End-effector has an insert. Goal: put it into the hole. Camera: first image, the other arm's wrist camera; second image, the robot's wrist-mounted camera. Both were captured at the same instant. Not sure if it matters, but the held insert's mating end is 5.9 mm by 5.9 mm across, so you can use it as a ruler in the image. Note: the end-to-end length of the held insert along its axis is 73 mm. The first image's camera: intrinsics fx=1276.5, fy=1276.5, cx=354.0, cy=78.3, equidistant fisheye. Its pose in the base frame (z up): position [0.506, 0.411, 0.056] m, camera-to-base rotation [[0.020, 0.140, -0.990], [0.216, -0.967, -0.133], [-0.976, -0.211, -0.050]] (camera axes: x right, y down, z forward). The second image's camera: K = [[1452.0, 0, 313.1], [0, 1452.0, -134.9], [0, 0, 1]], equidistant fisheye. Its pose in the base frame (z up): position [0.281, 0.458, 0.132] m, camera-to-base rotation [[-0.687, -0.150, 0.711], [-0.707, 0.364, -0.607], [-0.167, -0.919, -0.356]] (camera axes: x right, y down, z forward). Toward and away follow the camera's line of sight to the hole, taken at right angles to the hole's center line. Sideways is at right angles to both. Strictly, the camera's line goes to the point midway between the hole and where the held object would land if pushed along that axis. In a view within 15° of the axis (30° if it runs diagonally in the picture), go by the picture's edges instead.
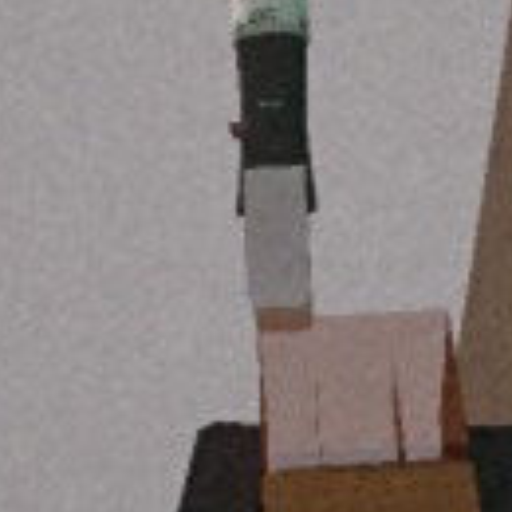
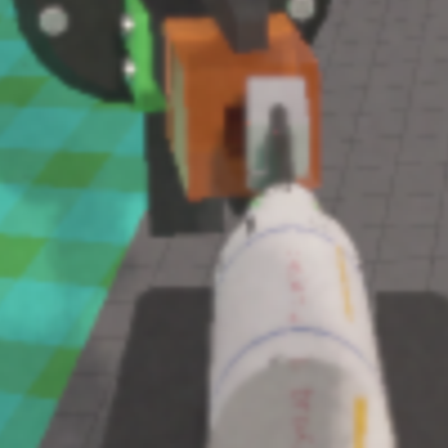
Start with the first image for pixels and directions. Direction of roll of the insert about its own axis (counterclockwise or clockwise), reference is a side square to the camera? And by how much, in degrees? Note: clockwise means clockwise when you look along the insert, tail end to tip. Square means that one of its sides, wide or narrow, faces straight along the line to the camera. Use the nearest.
Clockwise, 3 degrees

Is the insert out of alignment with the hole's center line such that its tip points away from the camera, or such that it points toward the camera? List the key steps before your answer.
Tip at (281, 320)
30 mm back along its center line: (272, 76)
If it were straight, that would be at (273, 107)
The difference has a component of 32.5 px toward the camera
At about 7.04 px/mm, that's 32.5 / 7.04 = 4.6 mm
Its tail end leans asin(4.6 / 30) = 9° that way, so its tip points away from the camera
So: Away

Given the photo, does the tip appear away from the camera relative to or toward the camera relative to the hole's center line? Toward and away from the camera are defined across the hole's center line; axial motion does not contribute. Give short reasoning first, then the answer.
The first image: tip at (281, 320), hole at (353, 371)
The second image: tip at (275, 100), hole at (253, 131)
Let g be the gap along the axis, d the offset away from the first image's camera, and s the offset to the right in the first image
s ≈ -6.2 mm
In the first image it looks 5.3 mm out along the axis: 0.8 g - 0.6 d - 0.02 s = 5.3
In the second image it looks 3.7 mm across the axis (right is positive): 0.91 d - 0.4 s = 3.7
Solving: g = 7.5 mm, d = 1.3 mm
So: Away

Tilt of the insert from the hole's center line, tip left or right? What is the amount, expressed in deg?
0 degrees

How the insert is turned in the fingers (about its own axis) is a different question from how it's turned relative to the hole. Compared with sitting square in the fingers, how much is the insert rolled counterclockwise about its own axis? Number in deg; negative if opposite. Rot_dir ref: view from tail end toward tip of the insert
0
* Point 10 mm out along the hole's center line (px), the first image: (346, 285)
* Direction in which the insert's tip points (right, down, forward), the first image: [0.07, 0.75, -0.66]
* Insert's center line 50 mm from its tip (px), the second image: (289, 302)
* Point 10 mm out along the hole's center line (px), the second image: (267, 161)
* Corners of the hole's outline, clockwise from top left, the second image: (223, 106), (281, 102), (282, 156), (225, 160)
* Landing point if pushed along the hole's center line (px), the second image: (264, 80)
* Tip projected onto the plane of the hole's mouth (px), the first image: (283, 384)

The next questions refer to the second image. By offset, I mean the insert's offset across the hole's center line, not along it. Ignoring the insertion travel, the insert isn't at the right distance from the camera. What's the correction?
Move it farther from the camera.

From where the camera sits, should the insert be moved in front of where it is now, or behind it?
behind
